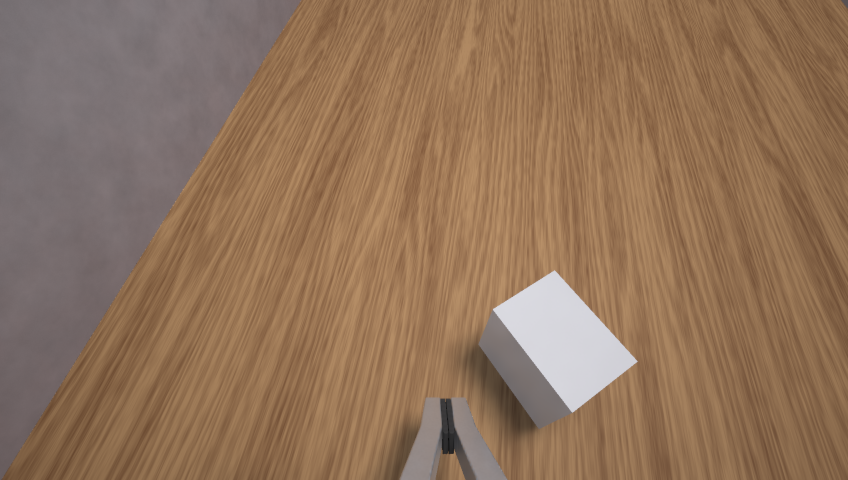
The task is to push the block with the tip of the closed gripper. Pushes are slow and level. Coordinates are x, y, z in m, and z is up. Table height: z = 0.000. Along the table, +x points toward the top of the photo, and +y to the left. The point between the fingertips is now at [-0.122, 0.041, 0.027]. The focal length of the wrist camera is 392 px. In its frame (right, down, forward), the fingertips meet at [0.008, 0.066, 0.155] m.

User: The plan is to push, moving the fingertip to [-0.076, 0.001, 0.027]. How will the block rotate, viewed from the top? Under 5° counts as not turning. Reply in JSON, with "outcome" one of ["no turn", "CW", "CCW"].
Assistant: {"outcome": "CW"}

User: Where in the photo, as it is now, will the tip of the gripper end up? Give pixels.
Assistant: [530, 300]

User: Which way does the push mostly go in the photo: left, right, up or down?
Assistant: up

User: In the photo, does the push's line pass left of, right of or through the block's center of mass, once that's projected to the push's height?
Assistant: Left of it
